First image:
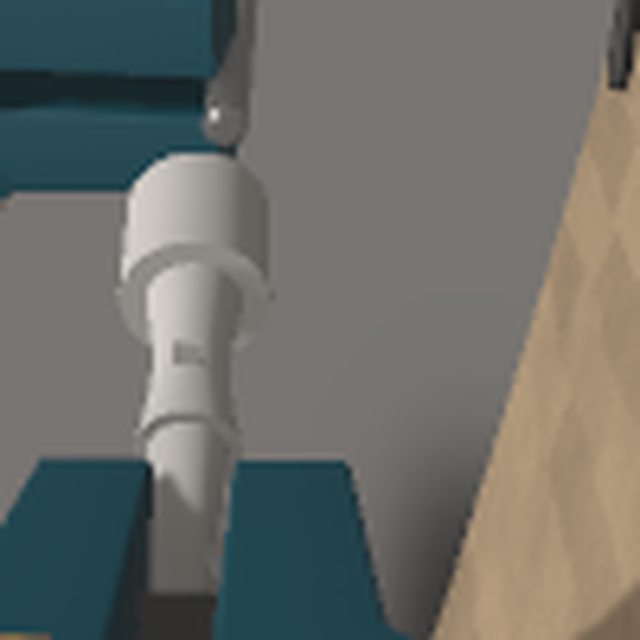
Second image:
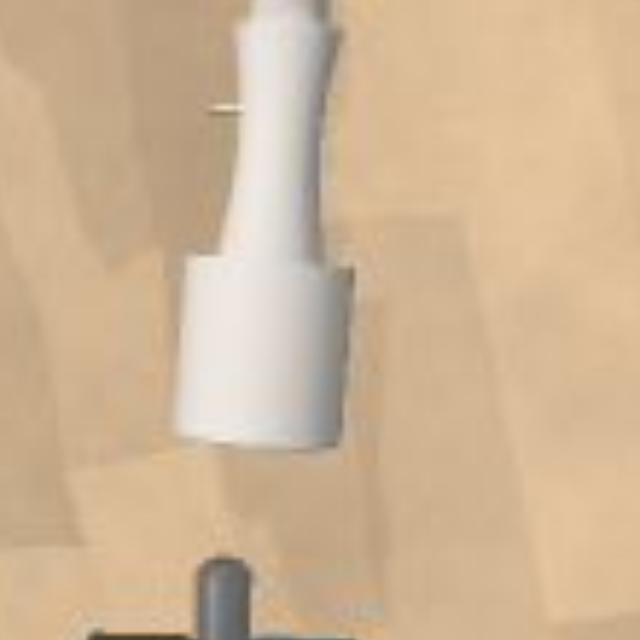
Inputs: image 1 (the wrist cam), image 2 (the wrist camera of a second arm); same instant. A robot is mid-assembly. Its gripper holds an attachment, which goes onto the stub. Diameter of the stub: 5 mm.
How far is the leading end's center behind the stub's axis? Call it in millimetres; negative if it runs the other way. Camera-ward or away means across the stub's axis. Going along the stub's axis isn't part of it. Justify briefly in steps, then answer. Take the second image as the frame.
The second image: leading end at (256, 439), stub at (224, 560)
The first image: leading end at (198, 209), stub at (224, 130)
Let g be the gap along the axis, d the offset away from the second image's camera, and s the offset to the right in the second image
s ≈ 2.7 mm
In the second image it looks 10.5 mm out along the axis: 0.98 g + 0.22 d = 10.5
In the first image it looks -1.9 mm across the axis (right is positive): 0.98 d + 0.2 s = -1.9
Solving: g = 11.3 mm, d = -2.5 mm
So: -2.5

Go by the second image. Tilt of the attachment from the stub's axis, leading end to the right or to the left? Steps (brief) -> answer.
Leading end at (256, 439)
30 mm back along its center line: (283, 95)
If it were straight, that would be at (263, 92)
The difference has a component of 19.7 px to the right
At about 11.64 px/mm, that's 19.7 / 11.64 = 1.7 mm
Its tail end leans asin(1.7 / 30) = 3° that way, so its leading end points to the left
So: left
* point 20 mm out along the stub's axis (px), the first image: (214, 231)
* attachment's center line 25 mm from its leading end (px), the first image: (191, 368)
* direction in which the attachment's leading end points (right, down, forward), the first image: [0.00, -0.61, 0.79]
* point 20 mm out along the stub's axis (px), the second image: (227, 337)
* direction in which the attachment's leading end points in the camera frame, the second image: [-0.08, 0.99, 0.12]
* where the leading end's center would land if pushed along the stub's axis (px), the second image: (254, 566)
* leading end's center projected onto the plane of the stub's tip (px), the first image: (205, 153)

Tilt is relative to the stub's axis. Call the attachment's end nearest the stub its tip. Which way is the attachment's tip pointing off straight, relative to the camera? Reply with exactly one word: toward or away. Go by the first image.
toward

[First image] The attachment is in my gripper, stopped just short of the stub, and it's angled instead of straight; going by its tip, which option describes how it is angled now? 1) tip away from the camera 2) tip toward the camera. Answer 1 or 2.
2
